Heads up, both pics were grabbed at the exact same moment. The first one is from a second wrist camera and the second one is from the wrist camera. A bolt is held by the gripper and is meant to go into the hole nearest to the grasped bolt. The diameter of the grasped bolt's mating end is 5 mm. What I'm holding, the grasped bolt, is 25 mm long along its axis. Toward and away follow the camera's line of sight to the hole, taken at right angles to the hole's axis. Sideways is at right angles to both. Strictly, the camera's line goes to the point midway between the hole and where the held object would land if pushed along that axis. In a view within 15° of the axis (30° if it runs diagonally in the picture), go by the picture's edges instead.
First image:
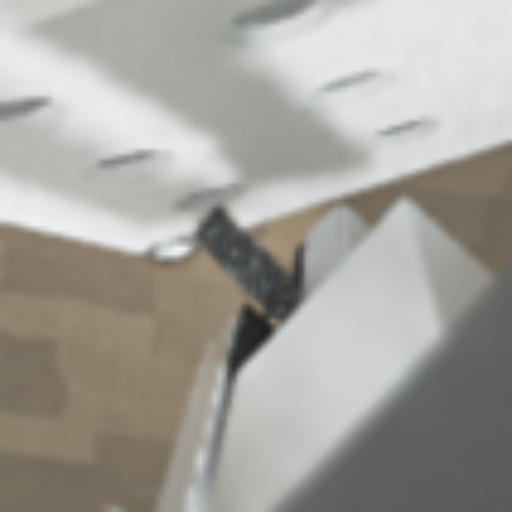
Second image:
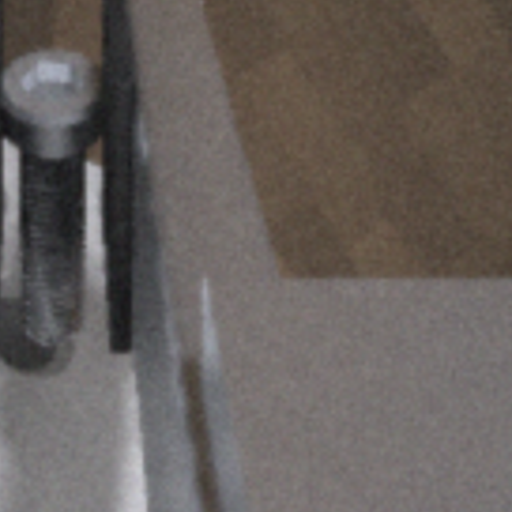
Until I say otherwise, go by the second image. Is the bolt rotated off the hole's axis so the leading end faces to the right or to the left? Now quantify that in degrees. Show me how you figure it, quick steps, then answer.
Leading end at (52,320)
20 mm back along its center line: (52,130)
If it were straight, that would be at (187,179)
The difference has a component of 130.5 px to the left
At about 14.39 px/mm, that's 130.5 / 14.39 = 9.1 mm
Its tail end leans asin(9.1 / 20) = 27° that way, so its leading end points to the right
=> Right, 27°
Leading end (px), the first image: (206,220)
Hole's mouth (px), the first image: (211,198)
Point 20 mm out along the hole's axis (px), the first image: (260,385)
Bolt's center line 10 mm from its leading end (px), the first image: (273,288)
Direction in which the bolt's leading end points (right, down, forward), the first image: [-0.69, -0.69, 0.22]
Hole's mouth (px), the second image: (28,326)
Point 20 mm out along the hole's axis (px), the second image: (159,187)
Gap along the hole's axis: 2.1 mm
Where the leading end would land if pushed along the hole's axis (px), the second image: (39,334)
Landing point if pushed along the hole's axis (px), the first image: (201,200)
